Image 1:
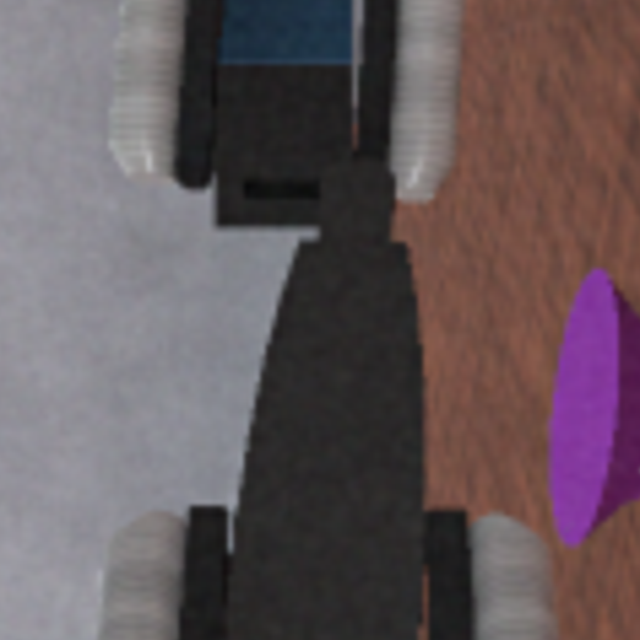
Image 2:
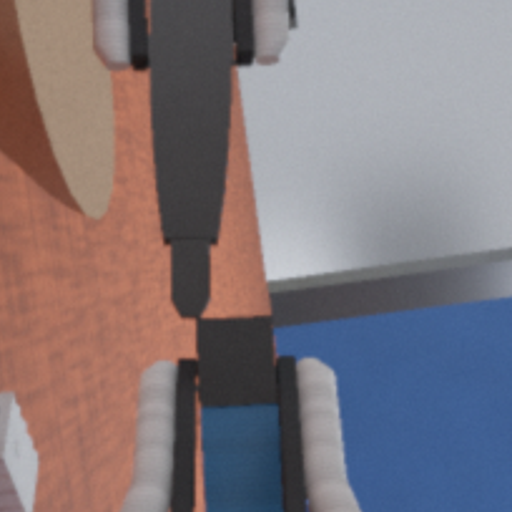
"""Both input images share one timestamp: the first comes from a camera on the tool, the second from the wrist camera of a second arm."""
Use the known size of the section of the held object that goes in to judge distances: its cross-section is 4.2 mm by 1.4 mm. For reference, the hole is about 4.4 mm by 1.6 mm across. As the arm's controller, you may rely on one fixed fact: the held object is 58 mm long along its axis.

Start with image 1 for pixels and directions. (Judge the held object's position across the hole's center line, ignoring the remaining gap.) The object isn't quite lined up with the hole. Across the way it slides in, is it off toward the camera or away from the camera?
toward
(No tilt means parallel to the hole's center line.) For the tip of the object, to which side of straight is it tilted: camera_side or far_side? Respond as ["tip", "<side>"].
["tip", "camera_side"]
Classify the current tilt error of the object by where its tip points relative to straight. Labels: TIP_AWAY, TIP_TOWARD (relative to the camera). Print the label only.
TIP_TOWARD
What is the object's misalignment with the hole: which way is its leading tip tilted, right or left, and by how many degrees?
Right, 3 degrees
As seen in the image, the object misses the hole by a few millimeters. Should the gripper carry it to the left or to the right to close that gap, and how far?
To the left, 4.5 mm
